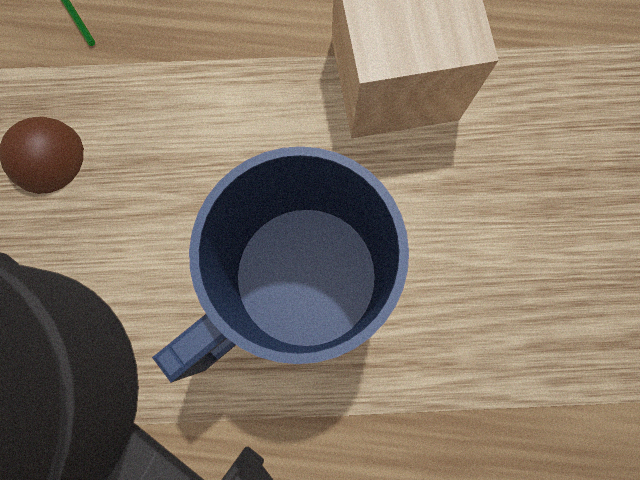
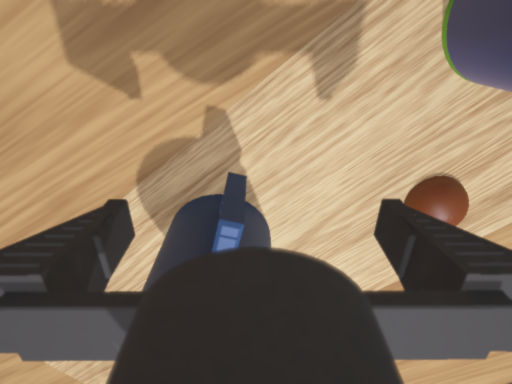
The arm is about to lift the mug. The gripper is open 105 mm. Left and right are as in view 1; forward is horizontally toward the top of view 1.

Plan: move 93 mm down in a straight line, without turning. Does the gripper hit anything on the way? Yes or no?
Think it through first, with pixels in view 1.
Path of the gripper's tip: [112, 374] to [185, 359]
Height above the table: 84 mm to -9 mm
After 60 mm, the body of the gripper hits the mug at [167, 371].
Answer: Yes
